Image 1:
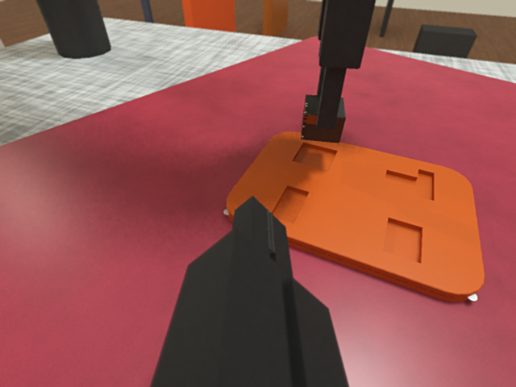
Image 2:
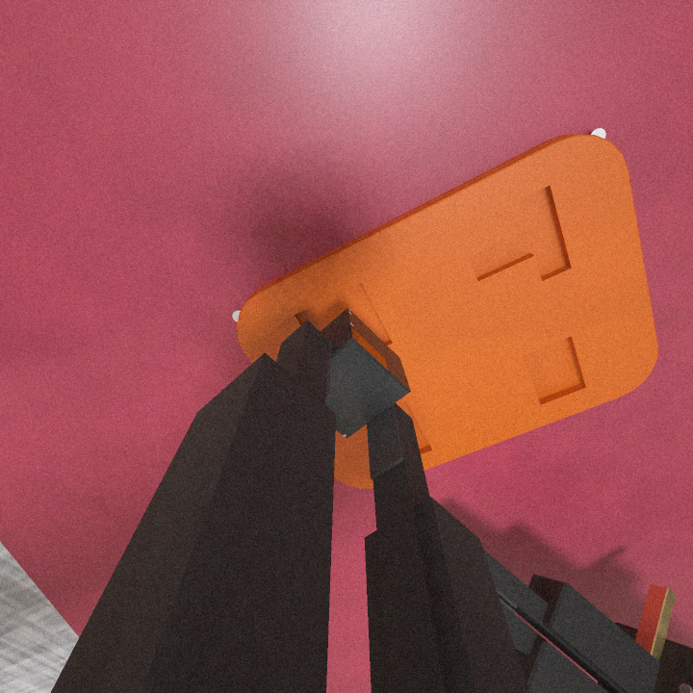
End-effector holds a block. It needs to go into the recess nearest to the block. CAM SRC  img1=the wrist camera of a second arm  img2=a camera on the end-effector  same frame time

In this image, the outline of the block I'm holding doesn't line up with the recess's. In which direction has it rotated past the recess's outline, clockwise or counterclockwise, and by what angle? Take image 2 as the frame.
Counterclockwise, 16°.
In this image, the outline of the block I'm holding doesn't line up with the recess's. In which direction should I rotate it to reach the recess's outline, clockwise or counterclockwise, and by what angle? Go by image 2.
Clockwise, 16°.
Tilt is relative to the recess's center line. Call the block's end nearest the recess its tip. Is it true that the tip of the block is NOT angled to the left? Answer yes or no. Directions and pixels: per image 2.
no
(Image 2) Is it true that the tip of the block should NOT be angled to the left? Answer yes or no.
yes
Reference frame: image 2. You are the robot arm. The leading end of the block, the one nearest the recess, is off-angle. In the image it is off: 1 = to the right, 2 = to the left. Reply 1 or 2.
2
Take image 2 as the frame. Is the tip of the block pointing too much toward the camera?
Yes
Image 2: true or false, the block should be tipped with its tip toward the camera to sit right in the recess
false
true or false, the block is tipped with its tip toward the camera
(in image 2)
true
